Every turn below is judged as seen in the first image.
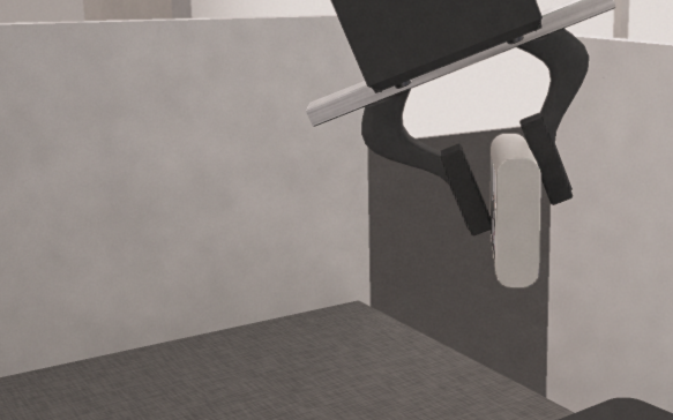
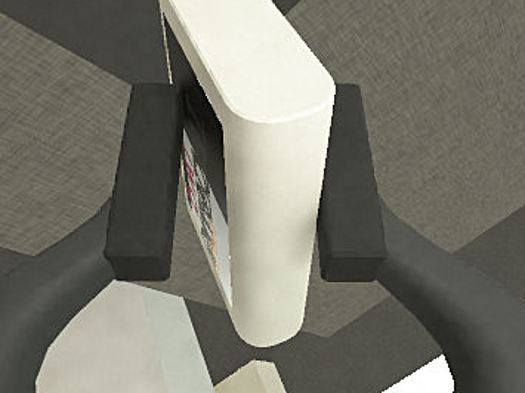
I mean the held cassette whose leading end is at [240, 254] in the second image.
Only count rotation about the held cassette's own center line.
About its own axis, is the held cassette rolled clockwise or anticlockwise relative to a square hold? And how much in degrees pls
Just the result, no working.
clockwise, 22°

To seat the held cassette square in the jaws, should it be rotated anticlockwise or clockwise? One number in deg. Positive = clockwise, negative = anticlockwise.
-22
